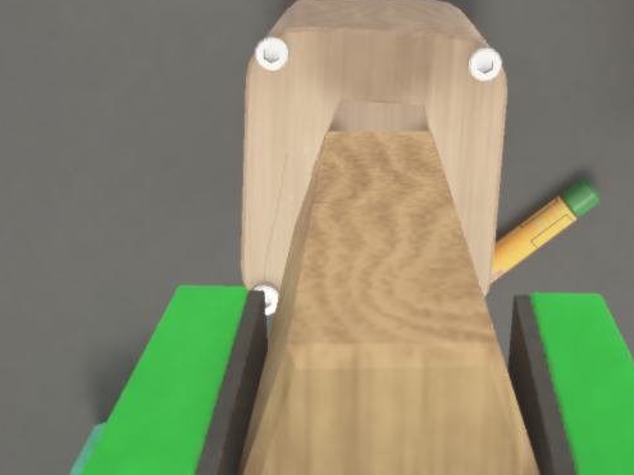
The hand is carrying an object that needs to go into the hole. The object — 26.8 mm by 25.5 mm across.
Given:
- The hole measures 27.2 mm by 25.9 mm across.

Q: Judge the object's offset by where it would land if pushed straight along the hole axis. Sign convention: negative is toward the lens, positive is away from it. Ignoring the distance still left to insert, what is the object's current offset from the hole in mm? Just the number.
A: -5.5
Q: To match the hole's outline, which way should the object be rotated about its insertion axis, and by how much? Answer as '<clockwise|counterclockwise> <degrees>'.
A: clockwise 3
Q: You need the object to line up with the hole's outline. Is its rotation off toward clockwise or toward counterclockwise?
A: It's off toward counterclockwise.
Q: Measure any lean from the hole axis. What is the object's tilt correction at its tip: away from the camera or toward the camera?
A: The tip needs 2° toward the camera.
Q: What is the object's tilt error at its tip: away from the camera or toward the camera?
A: The tip is off by 2° away from the camera.
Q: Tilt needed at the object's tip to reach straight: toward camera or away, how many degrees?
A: Toward, 2°
